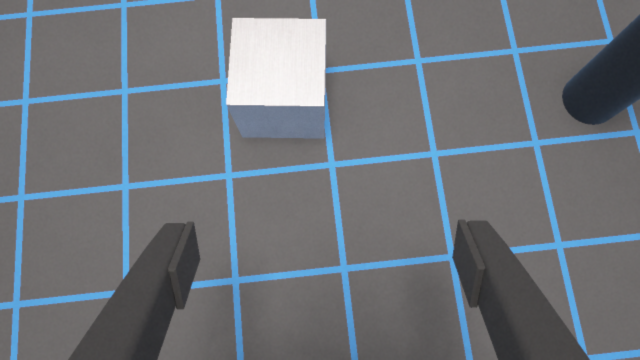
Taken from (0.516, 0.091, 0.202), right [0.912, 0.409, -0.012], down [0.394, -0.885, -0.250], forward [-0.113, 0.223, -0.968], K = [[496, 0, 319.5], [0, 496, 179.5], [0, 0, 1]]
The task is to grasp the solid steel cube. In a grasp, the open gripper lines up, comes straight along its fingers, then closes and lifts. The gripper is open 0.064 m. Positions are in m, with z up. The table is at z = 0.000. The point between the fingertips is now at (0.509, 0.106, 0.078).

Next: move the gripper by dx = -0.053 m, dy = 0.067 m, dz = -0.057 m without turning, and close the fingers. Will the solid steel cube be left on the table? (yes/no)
no

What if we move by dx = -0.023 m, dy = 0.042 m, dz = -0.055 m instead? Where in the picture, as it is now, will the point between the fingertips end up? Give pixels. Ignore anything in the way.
(315, 133)

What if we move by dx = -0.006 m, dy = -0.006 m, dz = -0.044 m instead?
(303, 265)

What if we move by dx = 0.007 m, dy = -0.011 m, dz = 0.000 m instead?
(332, 291)

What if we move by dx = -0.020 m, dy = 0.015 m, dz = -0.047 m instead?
(290, 194)

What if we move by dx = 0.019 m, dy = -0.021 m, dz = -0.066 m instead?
(349, 338)

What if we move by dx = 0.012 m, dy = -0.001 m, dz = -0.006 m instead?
(367, 266)

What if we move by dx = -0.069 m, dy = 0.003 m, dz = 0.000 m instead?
(94, 124)
